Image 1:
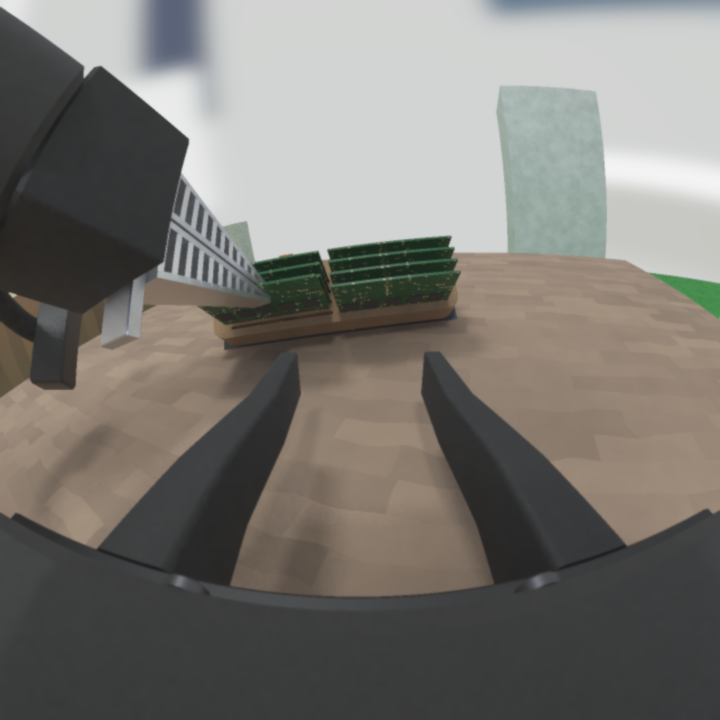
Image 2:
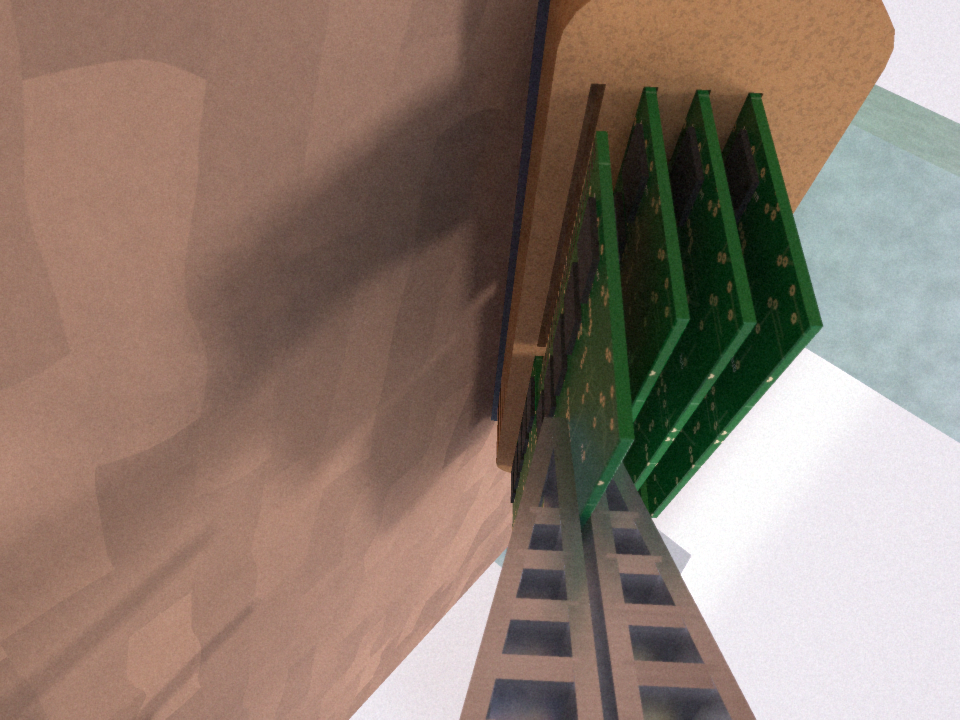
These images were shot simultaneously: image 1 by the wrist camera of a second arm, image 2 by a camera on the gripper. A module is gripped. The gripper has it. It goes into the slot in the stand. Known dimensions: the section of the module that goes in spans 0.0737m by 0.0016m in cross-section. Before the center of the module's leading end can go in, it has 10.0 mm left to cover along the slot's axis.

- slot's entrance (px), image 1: [279, 320]
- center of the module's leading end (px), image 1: [275, 315]
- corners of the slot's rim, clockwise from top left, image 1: [232, 326], [331, 311], [331, 314], [232, 329]
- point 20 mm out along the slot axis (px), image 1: [270, 310]
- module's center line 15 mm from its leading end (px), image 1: [267, 307]
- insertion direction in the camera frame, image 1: [0.06, 0.19, 0.98]
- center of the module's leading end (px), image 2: [564, 287]
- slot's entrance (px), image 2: [562, 247]
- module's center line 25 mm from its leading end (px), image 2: [568, 405]
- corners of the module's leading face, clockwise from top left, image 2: [594, 138], [605, 139], [545, 379], [539, 378]
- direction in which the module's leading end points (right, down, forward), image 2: [0.04, -0.86, 0.51]
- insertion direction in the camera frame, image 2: [0.04, -0.86, 0.51]
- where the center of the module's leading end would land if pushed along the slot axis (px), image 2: [562, 247]
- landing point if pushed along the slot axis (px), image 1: [279, 320]

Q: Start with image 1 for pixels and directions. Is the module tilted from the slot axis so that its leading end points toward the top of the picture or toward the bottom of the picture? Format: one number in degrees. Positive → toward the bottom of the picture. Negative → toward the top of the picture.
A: 0
